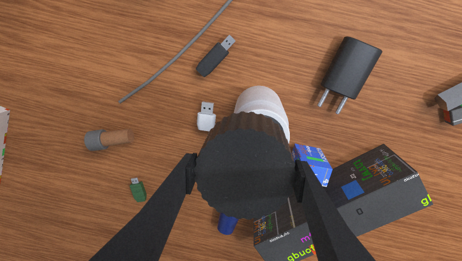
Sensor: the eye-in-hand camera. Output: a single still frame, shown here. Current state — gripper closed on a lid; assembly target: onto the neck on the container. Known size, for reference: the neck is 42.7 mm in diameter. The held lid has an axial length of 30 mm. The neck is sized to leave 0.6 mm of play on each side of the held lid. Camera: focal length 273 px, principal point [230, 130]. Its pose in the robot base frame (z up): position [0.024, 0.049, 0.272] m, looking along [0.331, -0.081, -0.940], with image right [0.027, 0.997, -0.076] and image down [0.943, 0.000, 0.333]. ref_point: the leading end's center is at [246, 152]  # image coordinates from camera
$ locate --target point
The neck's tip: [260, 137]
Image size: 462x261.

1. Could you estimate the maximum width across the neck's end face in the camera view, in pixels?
56
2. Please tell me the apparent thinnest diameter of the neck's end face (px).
52
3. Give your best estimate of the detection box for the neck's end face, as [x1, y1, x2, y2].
[232, 110, 288, 162]
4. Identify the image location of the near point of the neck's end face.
[260, 110]
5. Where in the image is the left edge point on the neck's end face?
[232, 137]
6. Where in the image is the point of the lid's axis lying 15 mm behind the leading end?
[245, 163]
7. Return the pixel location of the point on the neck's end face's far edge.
[260, 162]
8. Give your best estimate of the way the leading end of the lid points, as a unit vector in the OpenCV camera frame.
[0.08, -0.32, 0.94]
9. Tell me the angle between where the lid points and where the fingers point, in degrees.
0
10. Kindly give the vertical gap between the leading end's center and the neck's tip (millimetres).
41.0
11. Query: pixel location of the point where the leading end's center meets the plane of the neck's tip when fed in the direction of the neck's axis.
[247, 129]
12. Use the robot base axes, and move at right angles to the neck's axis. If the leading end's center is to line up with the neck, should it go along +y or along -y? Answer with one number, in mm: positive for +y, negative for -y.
+9.4
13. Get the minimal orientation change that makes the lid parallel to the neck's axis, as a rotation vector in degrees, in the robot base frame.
[0, 1, 0]
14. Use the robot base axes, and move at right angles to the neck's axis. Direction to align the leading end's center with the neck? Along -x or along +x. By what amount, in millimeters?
6.7 mm +x
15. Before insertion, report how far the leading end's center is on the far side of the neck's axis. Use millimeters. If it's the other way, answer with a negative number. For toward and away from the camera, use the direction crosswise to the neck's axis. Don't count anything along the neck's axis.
-6.8
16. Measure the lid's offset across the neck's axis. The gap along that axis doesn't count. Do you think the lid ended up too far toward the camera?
Yes
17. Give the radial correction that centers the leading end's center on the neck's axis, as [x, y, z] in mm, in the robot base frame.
[6.7, 9.4, 0.0]
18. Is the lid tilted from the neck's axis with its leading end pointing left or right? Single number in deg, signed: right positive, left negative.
0
